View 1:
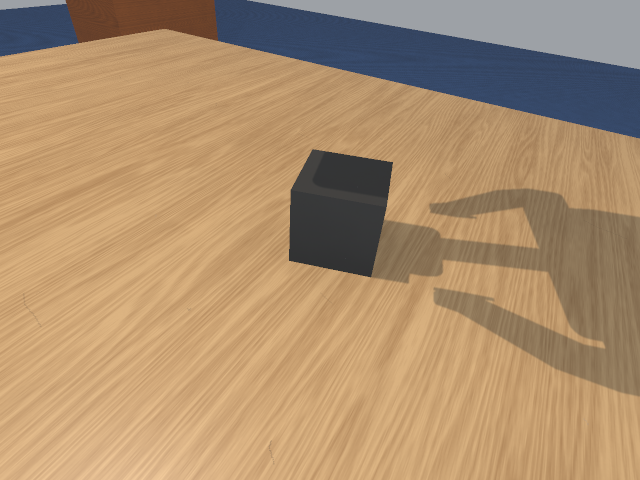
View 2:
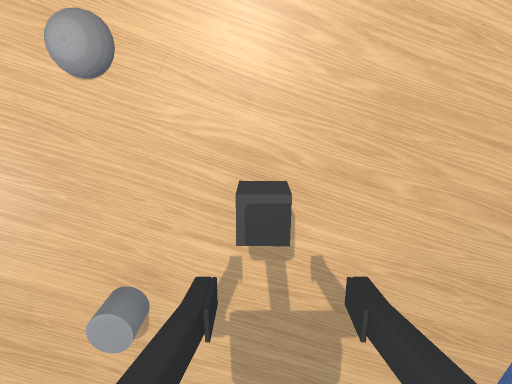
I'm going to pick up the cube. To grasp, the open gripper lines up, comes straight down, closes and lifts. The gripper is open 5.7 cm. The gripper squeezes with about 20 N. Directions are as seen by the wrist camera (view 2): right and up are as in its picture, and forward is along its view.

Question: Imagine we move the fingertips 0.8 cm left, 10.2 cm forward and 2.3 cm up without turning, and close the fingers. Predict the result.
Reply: It's held firmly, and lifts cleanly.

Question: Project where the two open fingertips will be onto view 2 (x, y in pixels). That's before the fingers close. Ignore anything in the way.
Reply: (224, 218) and (297, 218)

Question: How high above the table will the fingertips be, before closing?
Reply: 3.8 cm

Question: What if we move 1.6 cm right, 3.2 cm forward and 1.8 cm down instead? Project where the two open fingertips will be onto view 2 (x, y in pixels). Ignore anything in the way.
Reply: (254, 303) and (358, 303)

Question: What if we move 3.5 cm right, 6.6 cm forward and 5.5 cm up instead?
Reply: (282, 174) and (368, 174)
